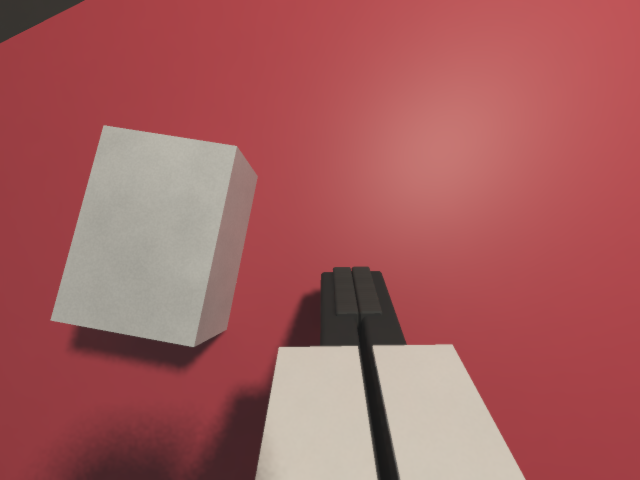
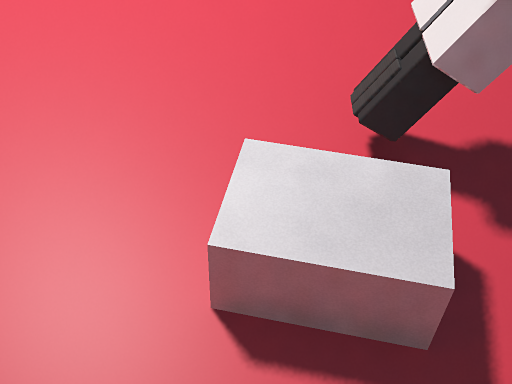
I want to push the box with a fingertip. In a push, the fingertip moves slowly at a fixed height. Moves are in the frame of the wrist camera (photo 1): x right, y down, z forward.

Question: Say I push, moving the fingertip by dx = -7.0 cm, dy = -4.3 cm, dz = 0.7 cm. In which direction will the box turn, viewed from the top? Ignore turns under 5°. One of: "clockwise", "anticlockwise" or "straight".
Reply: anticlockwise

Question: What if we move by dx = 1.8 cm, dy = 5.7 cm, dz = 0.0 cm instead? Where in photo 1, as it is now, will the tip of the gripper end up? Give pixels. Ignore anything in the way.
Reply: (394, 428)

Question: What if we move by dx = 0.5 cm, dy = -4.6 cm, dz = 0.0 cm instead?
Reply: (362, 180)

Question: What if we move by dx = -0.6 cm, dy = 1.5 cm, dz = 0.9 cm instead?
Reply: (334, 320)

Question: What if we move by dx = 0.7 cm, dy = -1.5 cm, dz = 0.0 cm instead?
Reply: (366, 254)

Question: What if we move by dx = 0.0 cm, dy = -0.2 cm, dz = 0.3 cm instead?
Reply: (349, 285)
